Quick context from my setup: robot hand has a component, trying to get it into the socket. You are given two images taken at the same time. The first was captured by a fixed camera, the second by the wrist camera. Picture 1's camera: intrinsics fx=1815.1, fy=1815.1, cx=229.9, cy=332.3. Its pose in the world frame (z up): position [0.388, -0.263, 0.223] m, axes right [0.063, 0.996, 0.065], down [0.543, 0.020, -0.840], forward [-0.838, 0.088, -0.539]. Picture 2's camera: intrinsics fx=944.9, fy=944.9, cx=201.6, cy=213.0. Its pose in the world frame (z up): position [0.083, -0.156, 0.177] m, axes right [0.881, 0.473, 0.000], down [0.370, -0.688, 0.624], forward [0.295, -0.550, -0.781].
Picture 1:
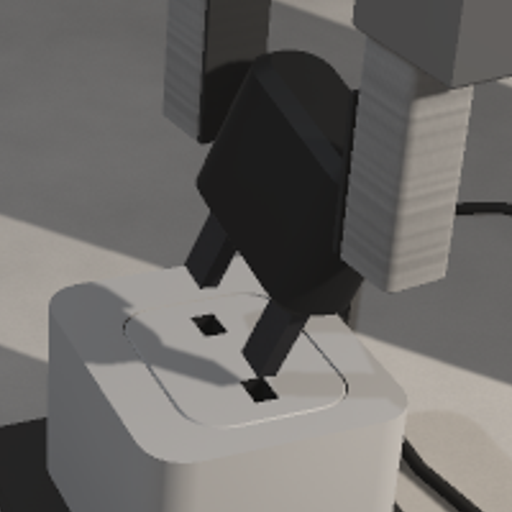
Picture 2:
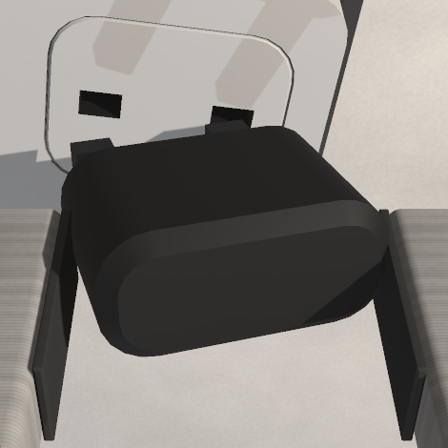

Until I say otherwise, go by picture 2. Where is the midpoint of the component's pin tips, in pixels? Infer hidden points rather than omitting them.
(157, 141)
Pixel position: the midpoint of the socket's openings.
(166, 112)
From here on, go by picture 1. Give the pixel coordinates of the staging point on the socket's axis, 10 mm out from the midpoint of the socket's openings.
(237, 309)
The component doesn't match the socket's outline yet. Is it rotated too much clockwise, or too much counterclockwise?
It's rotated too much counterclockwise.
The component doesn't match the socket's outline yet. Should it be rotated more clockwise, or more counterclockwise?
It should be rotated more clockwise.
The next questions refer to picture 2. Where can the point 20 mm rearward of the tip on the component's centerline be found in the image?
(191, 192)
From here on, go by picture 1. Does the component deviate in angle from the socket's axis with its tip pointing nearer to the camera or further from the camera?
further
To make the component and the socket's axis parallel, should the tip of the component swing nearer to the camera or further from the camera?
nearer
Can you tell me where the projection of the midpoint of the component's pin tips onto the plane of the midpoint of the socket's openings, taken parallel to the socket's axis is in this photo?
(225, 354)
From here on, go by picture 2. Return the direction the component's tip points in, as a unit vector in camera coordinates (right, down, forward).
[-0.28, -0.43, 0.86]
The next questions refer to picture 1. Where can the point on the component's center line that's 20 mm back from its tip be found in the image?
(272, 238)
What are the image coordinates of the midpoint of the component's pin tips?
(228, 321)
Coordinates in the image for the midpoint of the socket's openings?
(233, 356)
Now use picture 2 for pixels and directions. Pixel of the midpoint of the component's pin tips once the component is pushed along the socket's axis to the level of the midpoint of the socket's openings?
(159, 117)
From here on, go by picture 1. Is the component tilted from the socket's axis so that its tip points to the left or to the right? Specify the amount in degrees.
left, 19°
